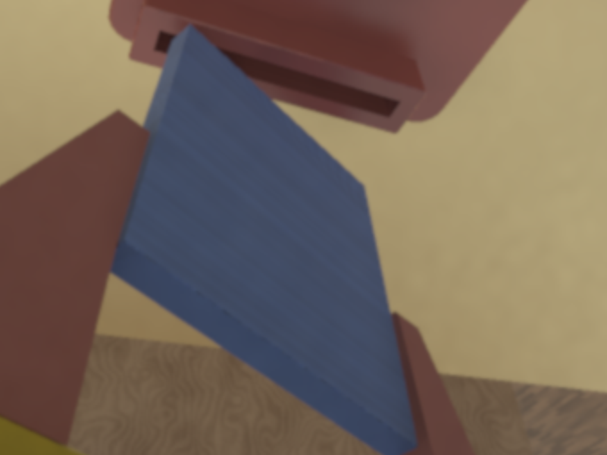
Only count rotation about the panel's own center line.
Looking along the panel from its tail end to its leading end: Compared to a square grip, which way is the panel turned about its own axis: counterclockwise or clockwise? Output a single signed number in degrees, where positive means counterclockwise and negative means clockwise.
-3
